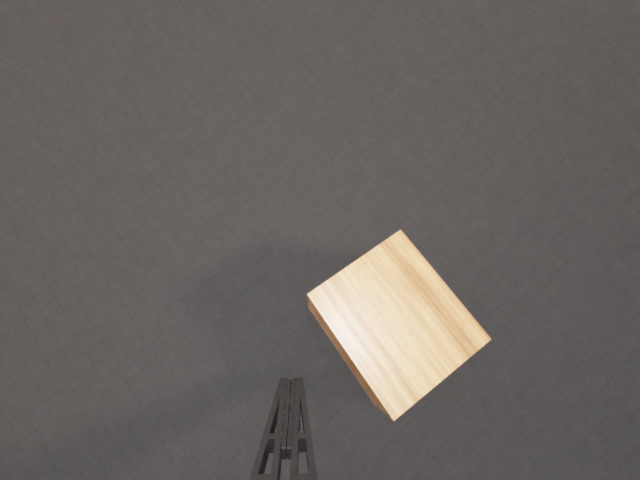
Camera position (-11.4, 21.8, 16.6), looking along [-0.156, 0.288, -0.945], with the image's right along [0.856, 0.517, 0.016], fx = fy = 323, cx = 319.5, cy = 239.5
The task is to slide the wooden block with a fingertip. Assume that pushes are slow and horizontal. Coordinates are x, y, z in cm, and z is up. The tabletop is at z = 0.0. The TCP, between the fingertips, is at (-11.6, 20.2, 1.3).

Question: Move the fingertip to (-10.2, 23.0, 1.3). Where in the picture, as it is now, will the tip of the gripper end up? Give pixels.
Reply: (352, 341)

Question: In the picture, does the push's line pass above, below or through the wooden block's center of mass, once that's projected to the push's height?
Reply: Through it

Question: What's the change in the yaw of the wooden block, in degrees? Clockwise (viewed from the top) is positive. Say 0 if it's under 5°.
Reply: 0

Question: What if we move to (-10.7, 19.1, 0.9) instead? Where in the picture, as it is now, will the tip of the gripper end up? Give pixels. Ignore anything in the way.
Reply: (296, 418)
